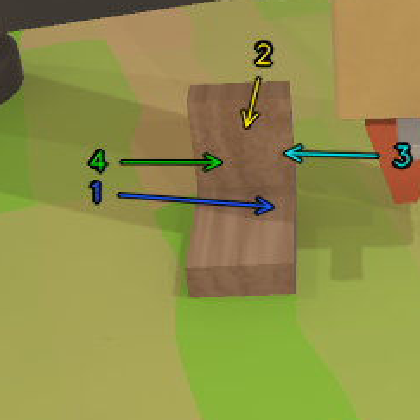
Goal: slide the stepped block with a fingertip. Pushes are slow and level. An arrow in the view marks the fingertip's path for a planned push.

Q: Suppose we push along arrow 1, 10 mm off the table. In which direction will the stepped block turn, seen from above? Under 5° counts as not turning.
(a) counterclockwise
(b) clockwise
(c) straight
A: b
